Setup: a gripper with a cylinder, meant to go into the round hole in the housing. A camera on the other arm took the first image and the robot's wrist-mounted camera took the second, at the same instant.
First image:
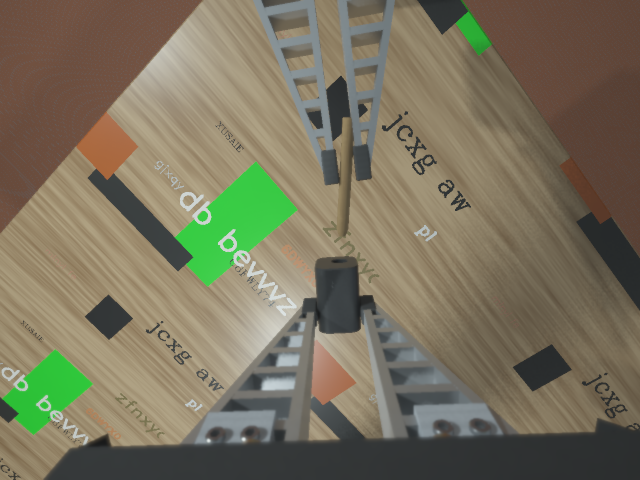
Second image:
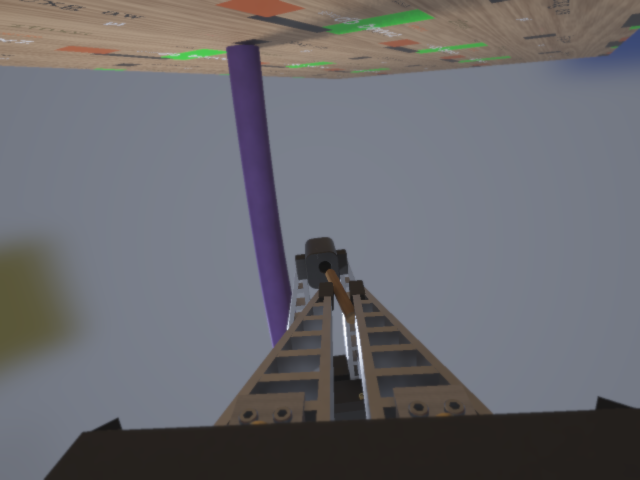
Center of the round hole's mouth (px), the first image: [339, 260]
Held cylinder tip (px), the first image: [342, 235]
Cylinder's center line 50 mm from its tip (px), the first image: [348, 124]
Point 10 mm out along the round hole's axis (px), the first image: [338, 239]
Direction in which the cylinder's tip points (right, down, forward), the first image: [-0.05, 0.98, 0.18]
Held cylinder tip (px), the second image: [329, 271]
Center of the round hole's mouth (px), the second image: [325, 267]
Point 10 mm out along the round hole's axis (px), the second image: [326, 273]
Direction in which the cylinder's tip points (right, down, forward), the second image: [-0.15, -0.27, 0.95]
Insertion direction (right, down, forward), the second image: [-0.05, -0.29, 0.95]
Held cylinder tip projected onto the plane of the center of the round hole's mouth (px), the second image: [328, 264]
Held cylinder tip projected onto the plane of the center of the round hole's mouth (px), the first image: [343, 259]
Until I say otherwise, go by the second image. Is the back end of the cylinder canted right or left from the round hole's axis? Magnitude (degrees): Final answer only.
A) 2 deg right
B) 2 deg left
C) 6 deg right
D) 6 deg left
C
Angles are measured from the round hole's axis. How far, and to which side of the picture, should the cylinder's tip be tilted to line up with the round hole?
6° to the right
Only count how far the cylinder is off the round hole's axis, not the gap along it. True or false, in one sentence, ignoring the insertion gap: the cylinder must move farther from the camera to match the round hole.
True, it must move farther from the camera.
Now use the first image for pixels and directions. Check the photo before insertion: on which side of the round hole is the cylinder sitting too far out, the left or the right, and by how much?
The right, 1.8 mm
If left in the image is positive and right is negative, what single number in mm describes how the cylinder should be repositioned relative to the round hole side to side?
+1.8 mm
